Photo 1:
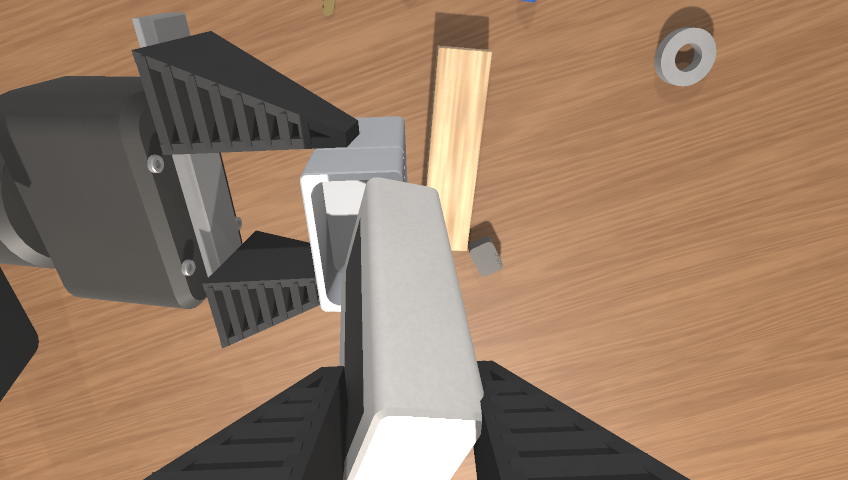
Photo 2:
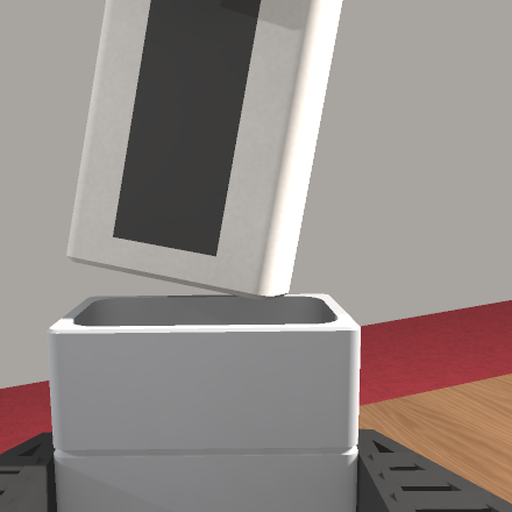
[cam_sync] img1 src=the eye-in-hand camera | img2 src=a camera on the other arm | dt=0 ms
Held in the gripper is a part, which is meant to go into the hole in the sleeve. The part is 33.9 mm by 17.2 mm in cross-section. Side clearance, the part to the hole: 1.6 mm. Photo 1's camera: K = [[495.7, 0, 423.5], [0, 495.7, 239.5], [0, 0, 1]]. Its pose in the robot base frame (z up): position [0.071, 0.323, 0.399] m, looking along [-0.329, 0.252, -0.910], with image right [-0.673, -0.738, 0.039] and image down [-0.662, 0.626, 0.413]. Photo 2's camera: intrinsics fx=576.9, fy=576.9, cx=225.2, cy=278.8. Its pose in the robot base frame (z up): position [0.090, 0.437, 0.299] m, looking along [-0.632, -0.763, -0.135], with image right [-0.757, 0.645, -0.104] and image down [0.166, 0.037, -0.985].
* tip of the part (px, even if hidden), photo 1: (387, 237)
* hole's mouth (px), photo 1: (358, 247)
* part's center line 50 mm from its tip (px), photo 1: (402, 424)
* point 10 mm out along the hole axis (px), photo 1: (354, 268)
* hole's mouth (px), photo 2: (206, 309)
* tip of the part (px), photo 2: (178, 278)
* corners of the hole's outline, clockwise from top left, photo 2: (63, 326), (97, 298), (319, 295), (343, 323)
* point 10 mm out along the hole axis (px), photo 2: (205, 242)
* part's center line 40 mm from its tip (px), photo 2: (221, 29)
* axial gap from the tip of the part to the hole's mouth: 3 mm
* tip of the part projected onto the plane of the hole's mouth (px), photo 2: (179, 299)
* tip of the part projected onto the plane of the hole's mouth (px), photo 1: (387, 230)

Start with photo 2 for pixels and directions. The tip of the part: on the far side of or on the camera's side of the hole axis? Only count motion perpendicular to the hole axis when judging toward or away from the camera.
far side

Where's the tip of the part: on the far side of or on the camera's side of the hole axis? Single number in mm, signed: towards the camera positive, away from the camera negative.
-8

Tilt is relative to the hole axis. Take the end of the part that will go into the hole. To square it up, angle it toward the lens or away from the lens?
Away from the lens

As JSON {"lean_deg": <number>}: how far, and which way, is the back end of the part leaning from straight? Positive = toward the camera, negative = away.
{"lean_deg": -4}

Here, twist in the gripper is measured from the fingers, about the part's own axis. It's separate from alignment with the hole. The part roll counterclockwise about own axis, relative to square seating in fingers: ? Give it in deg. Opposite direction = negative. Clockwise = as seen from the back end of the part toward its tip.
-18

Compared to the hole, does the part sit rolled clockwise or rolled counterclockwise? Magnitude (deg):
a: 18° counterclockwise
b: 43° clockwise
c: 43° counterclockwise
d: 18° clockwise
d

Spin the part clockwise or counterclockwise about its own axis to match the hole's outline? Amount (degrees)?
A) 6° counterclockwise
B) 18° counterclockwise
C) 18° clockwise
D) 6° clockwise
B

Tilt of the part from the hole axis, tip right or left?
left

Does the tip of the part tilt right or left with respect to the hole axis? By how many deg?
left, 11°

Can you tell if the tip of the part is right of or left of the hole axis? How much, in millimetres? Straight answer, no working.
left, 4 mm

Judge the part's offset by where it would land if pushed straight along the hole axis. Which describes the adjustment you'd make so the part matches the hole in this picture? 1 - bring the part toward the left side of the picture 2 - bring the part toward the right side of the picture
2

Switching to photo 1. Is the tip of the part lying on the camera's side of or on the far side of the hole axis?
camera's side

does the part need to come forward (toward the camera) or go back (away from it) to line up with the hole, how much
back, 6 mm
